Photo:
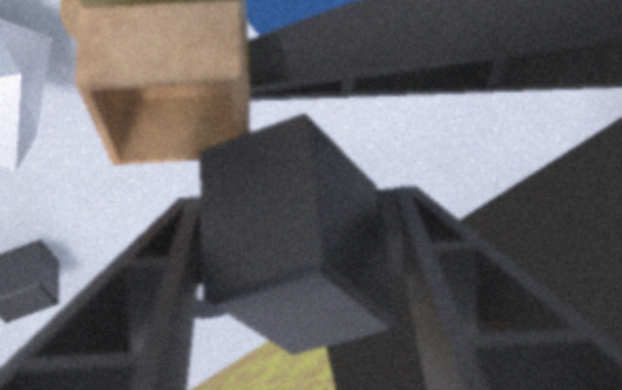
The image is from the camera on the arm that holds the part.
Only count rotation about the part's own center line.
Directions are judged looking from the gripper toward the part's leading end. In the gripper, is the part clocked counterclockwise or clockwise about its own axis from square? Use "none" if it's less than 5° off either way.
Counterclockwise
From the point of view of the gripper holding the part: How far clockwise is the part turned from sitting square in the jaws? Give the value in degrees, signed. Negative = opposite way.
-26
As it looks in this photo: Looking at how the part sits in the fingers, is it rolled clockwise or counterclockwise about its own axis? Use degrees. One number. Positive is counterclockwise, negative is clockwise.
26
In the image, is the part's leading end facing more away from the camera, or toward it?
Away
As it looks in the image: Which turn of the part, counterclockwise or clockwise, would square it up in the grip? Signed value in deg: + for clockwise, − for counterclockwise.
26
